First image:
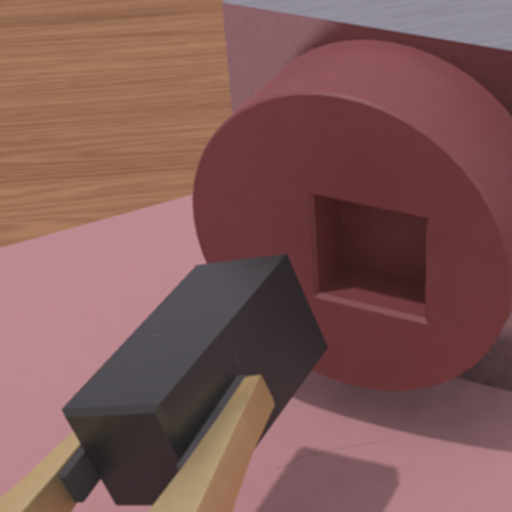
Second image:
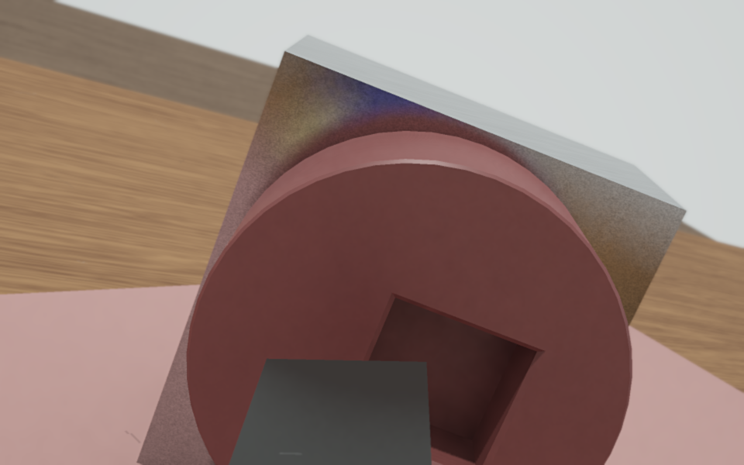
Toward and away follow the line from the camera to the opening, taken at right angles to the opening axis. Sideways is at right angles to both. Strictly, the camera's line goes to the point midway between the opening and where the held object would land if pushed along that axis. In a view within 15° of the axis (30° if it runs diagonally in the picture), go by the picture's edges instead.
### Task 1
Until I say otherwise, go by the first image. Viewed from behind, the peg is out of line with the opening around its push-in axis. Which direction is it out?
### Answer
Counterclockwise
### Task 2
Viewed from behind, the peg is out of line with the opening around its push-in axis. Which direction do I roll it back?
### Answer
Clockwise
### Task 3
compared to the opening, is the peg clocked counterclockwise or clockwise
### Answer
counterclockwise
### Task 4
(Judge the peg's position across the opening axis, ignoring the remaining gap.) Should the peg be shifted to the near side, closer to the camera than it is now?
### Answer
Yes
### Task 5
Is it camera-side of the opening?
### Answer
No.
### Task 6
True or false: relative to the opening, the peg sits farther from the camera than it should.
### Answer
True
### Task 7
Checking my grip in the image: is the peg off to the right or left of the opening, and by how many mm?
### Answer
Left, 12 mm
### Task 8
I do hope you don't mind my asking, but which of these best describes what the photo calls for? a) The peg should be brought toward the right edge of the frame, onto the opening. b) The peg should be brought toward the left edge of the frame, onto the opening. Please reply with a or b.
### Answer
a
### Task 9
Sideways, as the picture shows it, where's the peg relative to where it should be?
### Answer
Too far left
